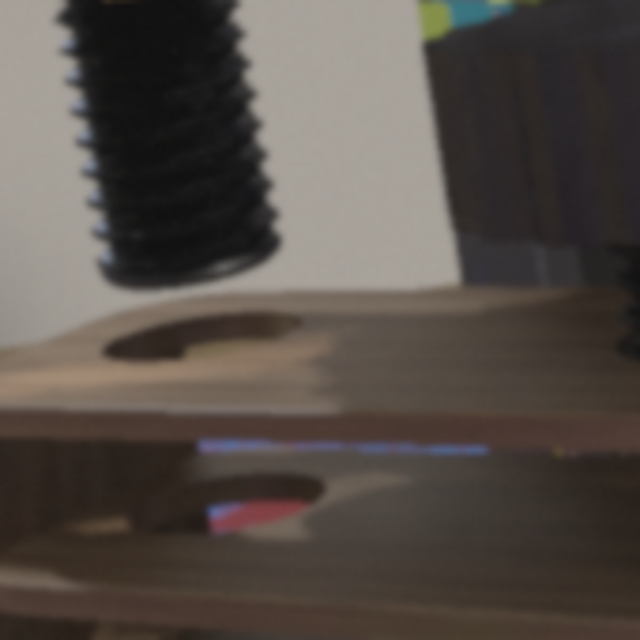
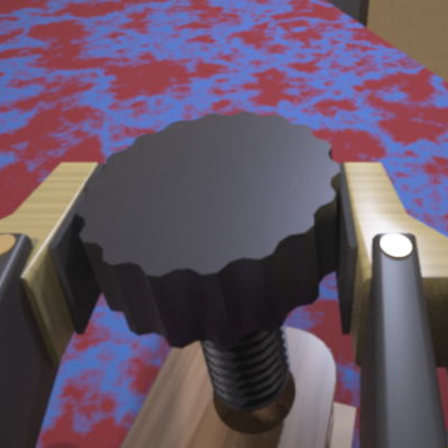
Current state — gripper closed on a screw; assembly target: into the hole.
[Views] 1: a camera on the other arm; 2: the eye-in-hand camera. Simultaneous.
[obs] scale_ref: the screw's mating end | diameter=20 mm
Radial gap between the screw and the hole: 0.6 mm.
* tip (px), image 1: [192, 263]
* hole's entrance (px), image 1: [201, 336]
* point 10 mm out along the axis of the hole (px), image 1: [187, 239]
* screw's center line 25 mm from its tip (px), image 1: [150, 26]
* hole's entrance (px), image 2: [254, 389]
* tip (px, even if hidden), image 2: [251, 372]
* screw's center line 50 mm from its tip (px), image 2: [219, 218]
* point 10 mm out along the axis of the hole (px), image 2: [253, 365]
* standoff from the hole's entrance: 0.76 cm
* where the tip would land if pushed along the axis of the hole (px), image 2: [252, 391]
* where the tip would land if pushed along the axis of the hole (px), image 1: [203, 336]
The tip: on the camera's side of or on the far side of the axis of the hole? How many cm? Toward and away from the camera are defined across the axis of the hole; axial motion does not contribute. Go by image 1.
camera's side, 0.06 cm
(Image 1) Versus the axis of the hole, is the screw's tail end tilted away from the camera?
no
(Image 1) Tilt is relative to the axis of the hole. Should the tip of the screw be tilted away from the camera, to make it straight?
No
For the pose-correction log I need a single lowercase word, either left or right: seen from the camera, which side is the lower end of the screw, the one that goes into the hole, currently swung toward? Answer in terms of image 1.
right
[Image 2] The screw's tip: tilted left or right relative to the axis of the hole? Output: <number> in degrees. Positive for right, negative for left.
5.0
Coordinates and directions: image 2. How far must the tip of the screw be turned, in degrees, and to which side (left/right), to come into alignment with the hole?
5.0 degrees, left
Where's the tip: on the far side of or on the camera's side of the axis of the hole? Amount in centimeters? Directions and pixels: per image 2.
camera's side, 0.04 cm
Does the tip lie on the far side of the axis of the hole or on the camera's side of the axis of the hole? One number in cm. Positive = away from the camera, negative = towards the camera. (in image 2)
-0.04
